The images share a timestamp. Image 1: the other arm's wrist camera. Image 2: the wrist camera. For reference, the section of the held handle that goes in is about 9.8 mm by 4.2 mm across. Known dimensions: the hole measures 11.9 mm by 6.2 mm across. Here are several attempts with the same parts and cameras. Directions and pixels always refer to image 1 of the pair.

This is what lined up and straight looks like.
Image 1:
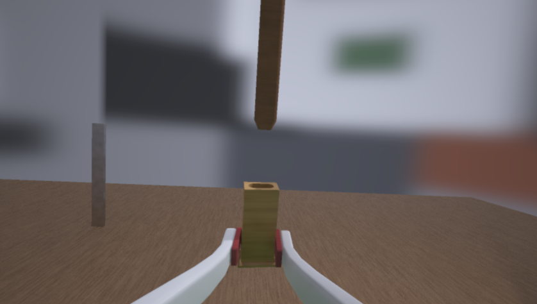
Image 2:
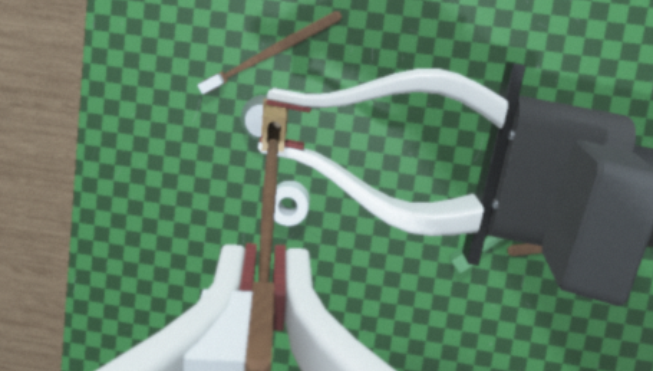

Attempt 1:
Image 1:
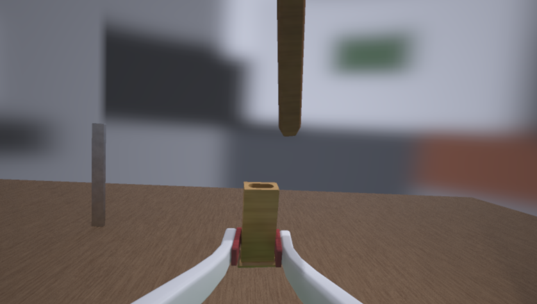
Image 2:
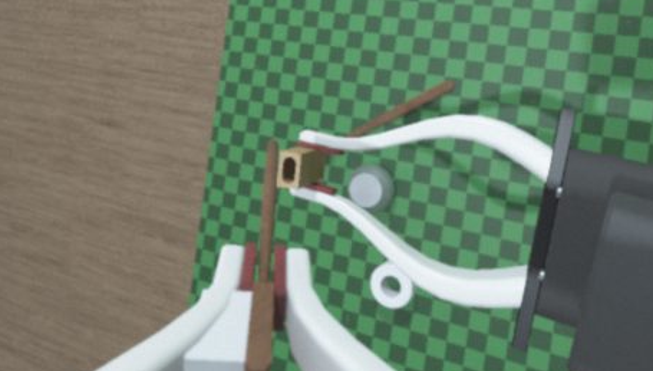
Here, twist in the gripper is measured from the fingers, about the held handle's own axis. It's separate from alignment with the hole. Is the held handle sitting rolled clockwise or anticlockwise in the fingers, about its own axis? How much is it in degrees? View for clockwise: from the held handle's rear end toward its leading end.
0.0°
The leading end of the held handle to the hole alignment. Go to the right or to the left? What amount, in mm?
11.2 mm left
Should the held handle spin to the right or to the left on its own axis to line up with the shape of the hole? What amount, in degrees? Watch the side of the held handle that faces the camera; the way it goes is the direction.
0.0°
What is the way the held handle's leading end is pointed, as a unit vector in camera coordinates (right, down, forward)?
[0.03, 0.83, 0.55]
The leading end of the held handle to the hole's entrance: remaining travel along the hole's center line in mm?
24.3 mm

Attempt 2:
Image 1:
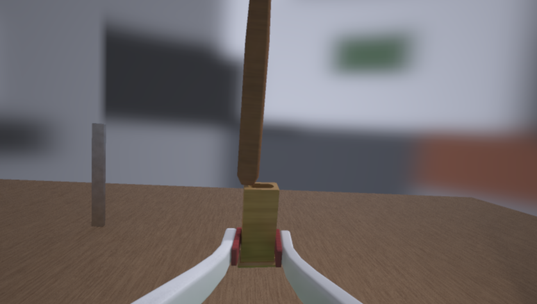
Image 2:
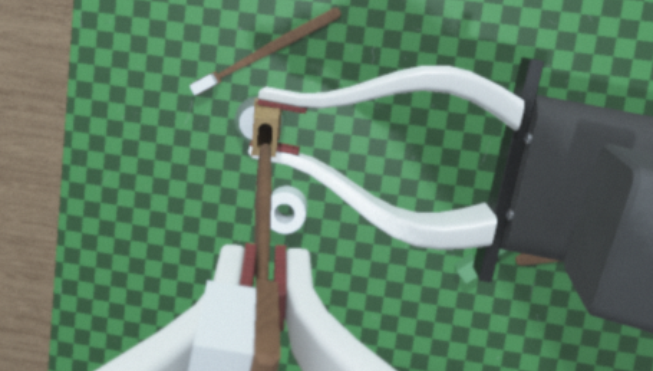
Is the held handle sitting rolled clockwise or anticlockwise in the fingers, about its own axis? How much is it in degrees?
7.6° clockwise
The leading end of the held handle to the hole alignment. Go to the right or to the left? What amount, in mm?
6.3 mm right
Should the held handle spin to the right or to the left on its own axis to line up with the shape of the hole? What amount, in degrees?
7.6° right
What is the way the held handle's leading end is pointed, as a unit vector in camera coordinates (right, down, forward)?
[-0.09, 0.97, 0.24]
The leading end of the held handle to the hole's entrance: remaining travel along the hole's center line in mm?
0.7 mm

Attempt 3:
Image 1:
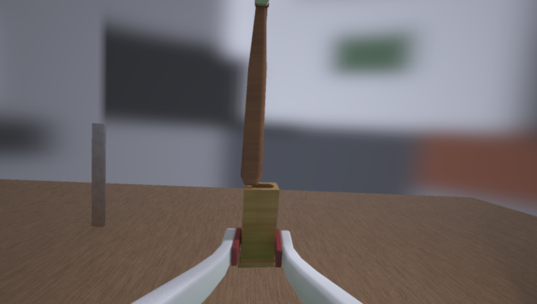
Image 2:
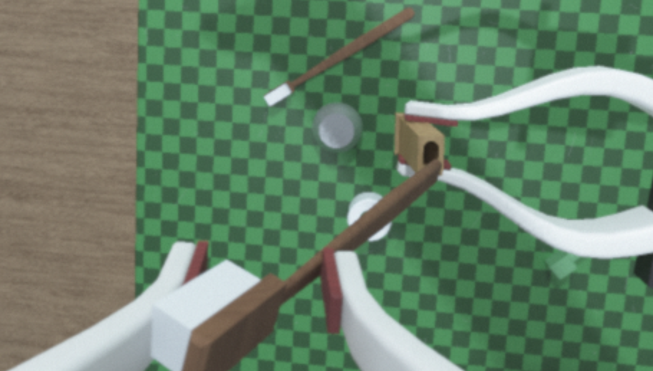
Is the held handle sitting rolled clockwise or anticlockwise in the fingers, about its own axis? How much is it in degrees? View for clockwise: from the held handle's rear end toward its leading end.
12.2° clockwise
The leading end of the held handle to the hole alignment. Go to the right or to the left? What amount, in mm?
4.7 mm right
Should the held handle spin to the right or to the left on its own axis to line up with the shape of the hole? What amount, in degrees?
16.0° right
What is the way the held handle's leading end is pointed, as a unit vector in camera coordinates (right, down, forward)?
[-0.03, 0.95, -0.30]
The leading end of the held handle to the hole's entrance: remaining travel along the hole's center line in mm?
1.2 mm

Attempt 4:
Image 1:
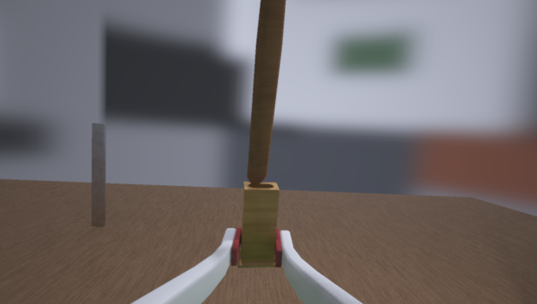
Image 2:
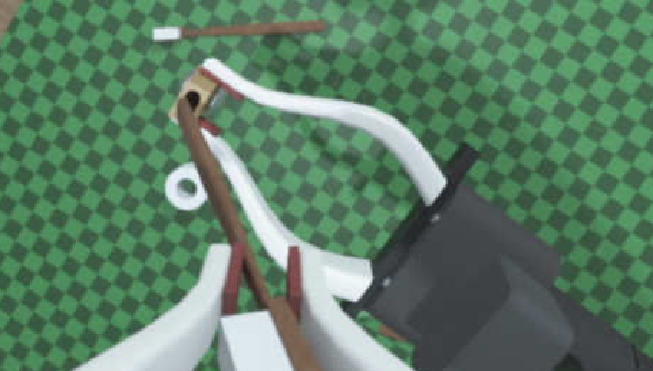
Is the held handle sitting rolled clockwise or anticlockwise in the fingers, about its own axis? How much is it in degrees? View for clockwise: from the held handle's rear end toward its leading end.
1.5° clockwise
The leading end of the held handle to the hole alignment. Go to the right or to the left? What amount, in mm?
2.2 mm right
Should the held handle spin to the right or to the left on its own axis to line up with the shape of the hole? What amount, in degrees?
25.1° left
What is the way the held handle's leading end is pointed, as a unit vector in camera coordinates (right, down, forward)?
[-0.10, 0.83, 0.54]
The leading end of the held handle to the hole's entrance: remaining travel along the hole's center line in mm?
0.9 mm
